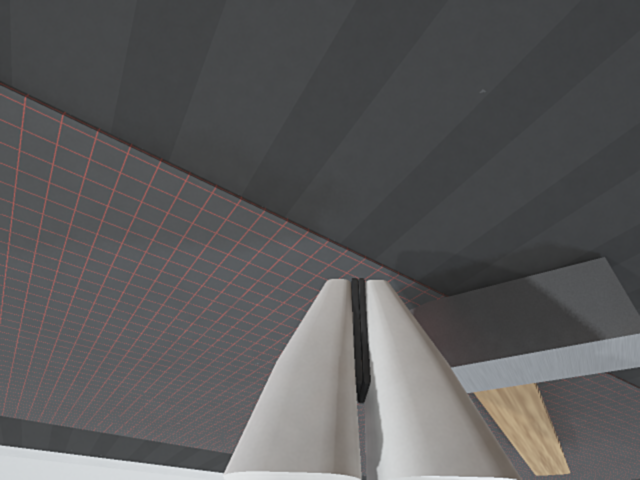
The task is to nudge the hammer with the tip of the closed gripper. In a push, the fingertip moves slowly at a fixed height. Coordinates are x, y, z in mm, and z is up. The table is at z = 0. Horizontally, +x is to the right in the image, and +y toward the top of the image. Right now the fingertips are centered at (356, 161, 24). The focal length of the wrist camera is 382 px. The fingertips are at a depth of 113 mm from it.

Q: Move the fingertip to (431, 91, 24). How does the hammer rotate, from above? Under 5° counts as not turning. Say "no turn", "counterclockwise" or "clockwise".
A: no turn

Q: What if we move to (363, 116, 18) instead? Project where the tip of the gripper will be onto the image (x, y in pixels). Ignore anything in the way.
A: (366, 341)

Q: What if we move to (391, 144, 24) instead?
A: (459, 323)
